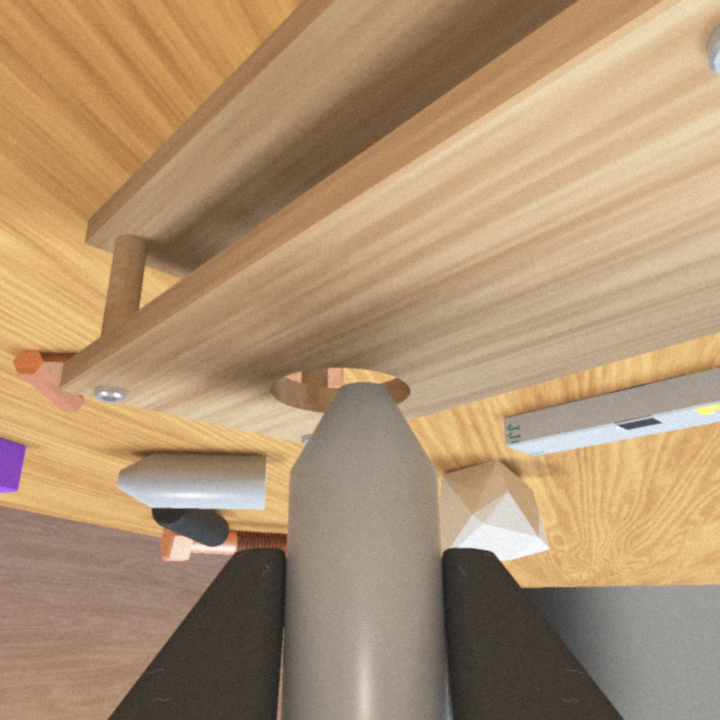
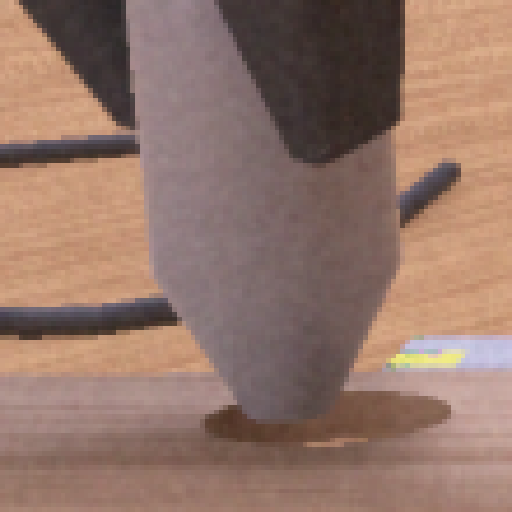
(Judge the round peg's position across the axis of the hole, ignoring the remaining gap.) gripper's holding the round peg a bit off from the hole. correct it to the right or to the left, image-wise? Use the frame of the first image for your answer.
to the left

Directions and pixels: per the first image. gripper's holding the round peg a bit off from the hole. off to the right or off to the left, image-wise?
to the right

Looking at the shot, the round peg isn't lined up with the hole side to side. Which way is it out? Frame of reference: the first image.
Right

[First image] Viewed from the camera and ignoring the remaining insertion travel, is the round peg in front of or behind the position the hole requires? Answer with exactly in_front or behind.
in_front

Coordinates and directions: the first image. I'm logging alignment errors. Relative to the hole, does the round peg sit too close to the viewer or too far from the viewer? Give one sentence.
It sits too close to the viewer.
